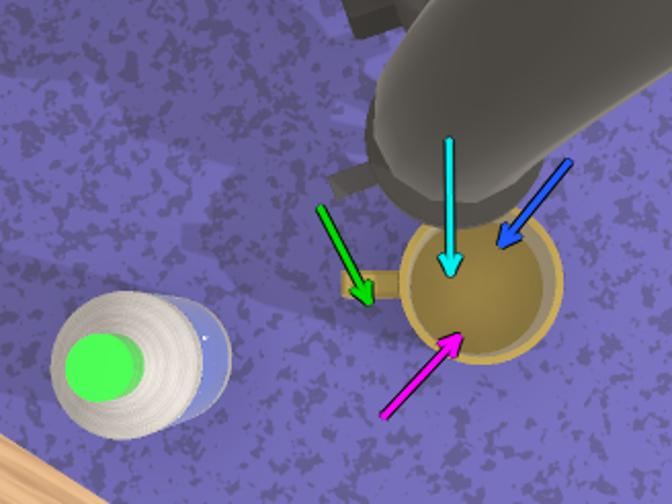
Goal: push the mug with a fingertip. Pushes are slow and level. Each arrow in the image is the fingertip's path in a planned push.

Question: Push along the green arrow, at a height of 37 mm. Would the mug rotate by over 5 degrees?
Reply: Yes
